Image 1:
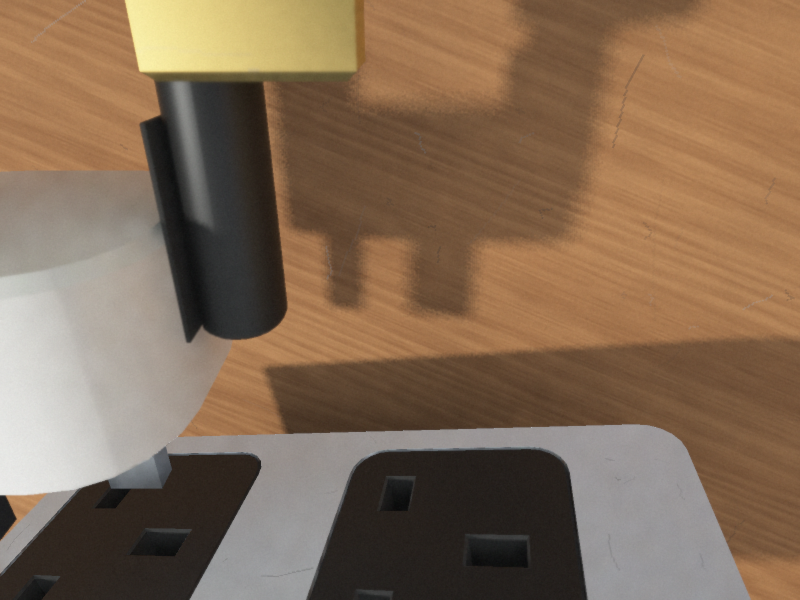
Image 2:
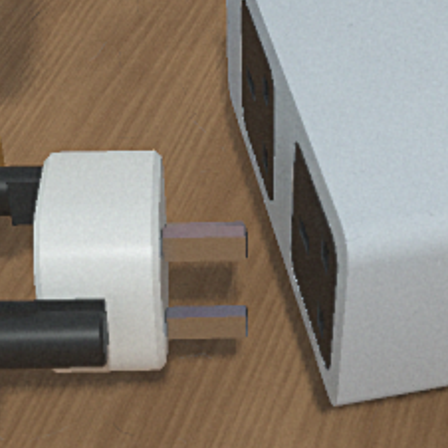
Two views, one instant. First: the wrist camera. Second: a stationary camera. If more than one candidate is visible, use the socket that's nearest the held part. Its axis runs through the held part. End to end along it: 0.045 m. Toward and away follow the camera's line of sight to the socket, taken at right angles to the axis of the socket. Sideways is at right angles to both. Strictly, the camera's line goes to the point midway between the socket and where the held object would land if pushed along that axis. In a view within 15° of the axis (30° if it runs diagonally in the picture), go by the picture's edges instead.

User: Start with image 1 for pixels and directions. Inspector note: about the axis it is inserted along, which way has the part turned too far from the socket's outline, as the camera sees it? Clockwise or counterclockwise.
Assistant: counterclockwise
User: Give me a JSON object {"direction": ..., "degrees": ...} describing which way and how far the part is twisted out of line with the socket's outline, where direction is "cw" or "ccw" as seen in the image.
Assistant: {"direction": "ccw", "degrees": 10}
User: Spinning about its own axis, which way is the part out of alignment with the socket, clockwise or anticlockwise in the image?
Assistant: It's out anticlockwise.
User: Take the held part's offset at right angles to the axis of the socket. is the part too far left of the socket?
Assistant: no
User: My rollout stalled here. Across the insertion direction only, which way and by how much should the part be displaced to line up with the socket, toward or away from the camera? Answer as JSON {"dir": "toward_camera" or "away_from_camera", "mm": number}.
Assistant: {"dir": "away_from_camera", "mm": 2.6}
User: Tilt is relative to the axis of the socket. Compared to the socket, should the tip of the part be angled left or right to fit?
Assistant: Right.
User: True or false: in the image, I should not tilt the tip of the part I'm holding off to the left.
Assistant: True
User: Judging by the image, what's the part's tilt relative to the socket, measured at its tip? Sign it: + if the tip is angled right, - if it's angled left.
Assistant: -6°
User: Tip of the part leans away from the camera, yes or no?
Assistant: Yes
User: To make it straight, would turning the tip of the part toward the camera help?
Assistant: Yes
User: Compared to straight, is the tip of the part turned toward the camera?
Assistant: No
